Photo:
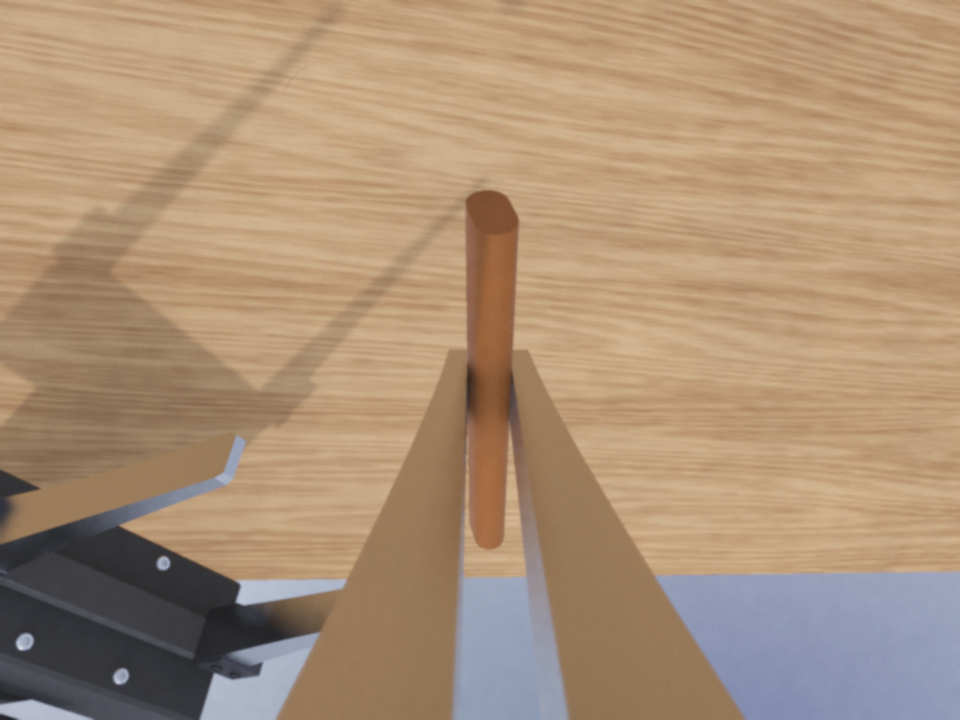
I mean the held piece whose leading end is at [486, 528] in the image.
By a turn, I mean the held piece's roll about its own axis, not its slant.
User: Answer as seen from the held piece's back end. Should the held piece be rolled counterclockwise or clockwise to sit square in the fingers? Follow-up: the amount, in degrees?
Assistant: 16° clockwise
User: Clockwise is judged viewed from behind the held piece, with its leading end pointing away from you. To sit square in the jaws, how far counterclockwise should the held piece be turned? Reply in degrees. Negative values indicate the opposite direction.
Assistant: -16
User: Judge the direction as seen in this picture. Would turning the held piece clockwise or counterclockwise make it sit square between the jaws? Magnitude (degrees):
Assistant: 16° clockwise
